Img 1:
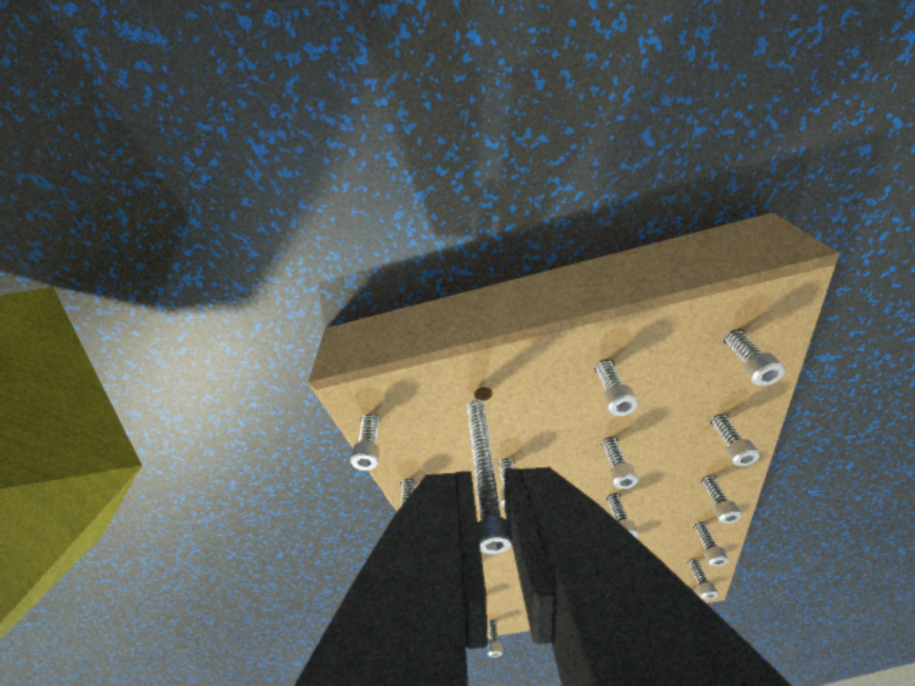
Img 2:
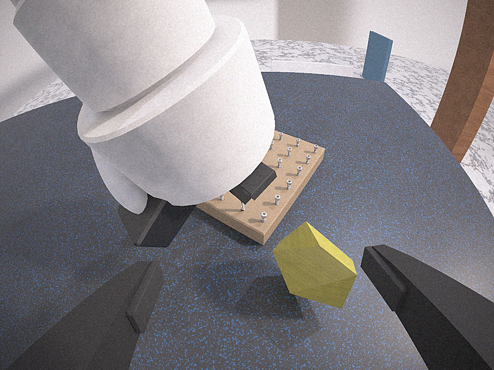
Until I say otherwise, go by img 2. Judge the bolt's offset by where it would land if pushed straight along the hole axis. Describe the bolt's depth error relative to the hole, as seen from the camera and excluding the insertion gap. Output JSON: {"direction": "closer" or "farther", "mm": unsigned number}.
{"direction": "closer", "mm": 1}
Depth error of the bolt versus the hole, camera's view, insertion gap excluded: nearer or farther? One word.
nearer
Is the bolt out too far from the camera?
No
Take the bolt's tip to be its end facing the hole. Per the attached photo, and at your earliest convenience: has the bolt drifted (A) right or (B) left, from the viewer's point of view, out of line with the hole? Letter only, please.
A
